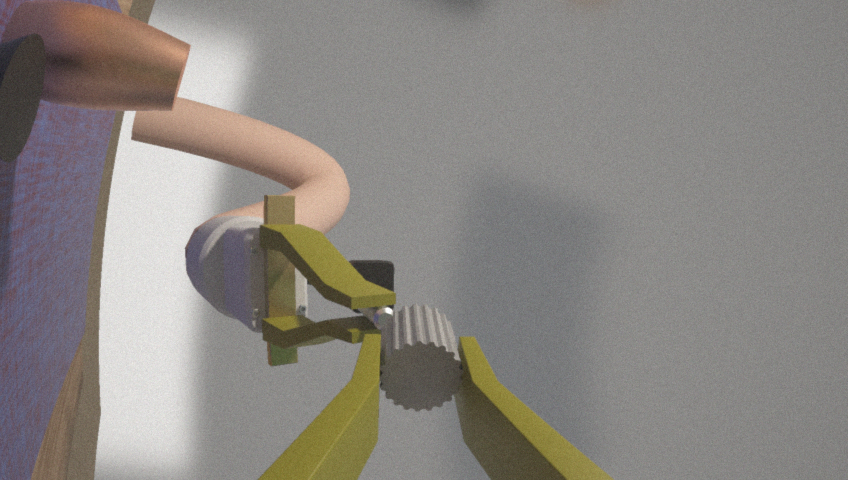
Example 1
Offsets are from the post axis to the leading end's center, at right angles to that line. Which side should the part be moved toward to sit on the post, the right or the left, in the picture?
left

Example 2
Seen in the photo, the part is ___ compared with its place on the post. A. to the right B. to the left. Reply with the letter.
A

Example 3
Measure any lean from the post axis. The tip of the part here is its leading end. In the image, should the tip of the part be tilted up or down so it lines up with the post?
down

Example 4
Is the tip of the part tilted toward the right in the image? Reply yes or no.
yes

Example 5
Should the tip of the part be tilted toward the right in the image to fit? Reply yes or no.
no

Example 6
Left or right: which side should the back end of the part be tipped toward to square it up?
Right

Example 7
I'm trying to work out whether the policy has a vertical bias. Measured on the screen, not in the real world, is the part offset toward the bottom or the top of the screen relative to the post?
Top

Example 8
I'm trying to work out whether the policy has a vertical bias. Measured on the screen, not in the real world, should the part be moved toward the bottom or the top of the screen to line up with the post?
Bottom
